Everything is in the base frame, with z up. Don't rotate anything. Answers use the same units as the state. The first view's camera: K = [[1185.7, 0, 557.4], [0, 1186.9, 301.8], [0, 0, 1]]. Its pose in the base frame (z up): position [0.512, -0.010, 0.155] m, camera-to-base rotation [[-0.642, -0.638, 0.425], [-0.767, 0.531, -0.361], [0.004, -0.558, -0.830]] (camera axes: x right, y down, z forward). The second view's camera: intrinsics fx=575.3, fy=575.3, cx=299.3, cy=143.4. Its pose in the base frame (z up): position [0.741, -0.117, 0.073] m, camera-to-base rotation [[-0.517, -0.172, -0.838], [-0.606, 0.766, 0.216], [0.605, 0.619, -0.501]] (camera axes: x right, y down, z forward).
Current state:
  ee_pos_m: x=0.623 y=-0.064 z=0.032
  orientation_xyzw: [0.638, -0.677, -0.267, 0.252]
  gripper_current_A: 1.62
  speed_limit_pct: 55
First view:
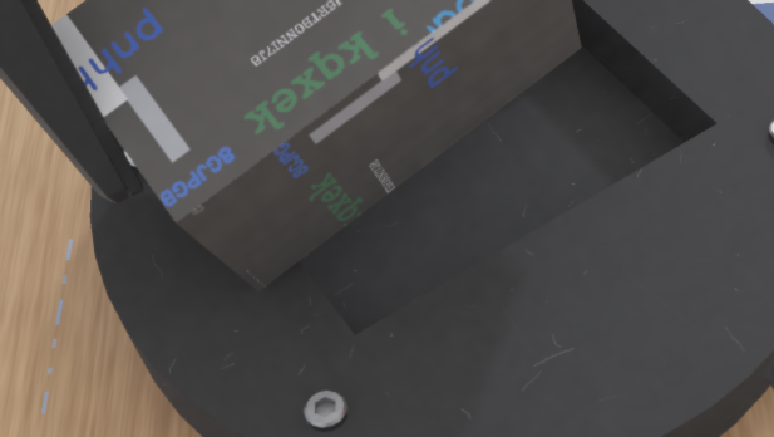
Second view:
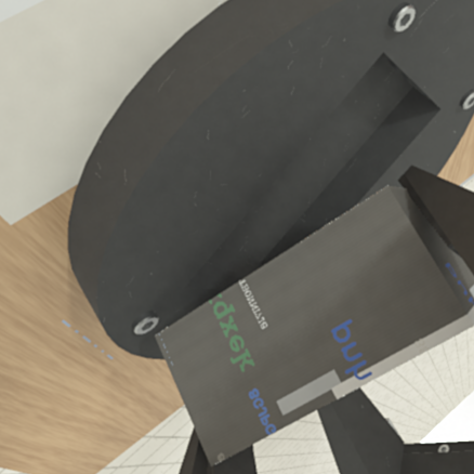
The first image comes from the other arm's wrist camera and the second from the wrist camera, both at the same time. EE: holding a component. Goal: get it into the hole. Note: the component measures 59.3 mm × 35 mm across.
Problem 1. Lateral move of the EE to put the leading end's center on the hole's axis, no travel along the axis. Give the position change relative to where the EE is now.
x=-0.010 y=-0.012 z=0.000

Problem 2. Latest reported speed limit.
55%

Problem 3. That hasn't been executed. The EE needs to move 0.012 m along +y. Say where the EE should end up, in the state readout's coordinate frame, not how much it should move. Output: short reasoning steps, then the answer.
Now at x=0.623 y=-0.064 z=0.032
Move by x=0.000 y=0.012 z=0.000
x: 0.623 + 0.000 = 0.623
y: -0.064 + 0.012 = -0.052
z: 0.032 + 0.000 = 0.032
Final answer: x=0.623 y=-0.052 z=0.032
